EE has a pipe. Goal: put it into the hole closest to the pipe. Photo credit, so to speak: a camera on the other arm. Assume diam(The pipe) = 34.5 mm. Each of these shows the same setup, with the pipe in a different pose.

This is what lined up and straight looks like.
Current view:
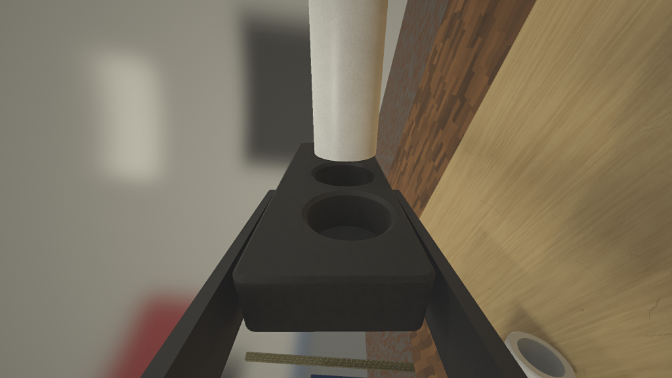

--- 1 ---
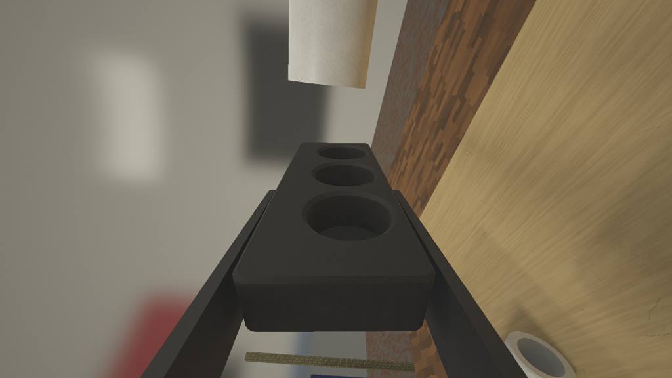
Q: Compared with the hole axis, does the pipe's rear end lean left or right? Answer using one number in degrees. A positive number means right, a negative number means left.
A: 6
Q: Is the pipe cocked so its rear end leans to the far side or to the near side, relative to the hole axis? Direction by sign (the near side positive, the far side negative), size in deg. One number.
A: 0
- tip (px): (327, 84)

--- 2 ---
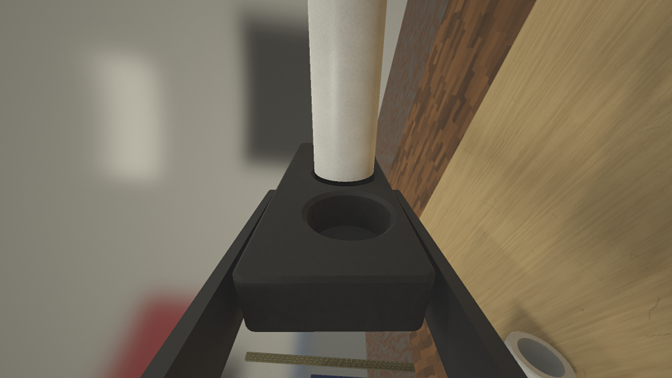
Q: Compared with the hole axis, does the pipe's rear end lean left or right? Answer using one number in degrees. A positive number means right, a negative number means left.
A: 0
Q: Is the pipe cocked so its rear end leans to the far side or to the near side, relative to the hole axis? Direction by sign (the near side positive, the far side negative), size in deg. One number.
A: 0
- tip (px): (343, 169)

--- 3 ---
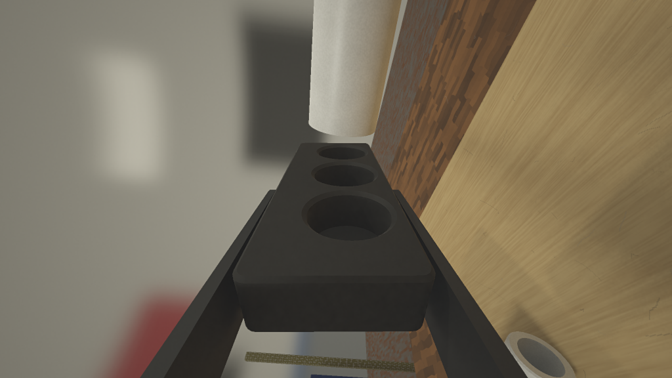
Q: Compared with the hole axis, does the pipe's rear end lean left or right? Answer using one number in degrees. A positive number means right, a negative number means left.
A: 6
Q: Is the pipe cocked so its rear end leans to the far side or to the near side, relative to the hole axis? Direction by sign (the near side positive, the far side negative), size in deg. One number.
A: 6
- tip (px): (342, 125)

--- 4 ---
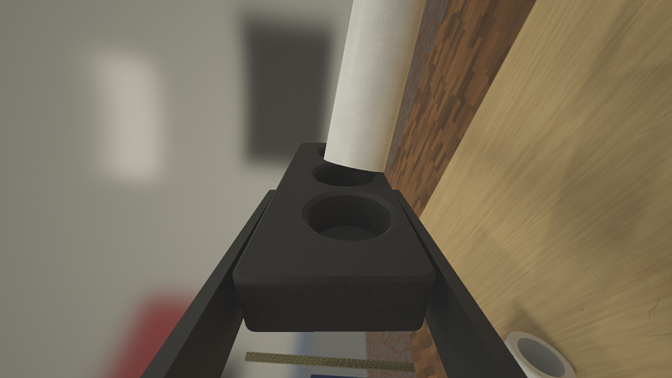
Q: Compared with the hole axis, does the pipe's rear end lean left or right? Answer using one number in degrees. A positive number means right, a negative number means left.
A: 10
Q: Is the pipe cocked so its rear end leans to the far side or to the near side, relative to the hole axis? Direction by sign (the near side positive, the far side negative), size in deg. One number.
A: -14
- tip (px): (353, 164)
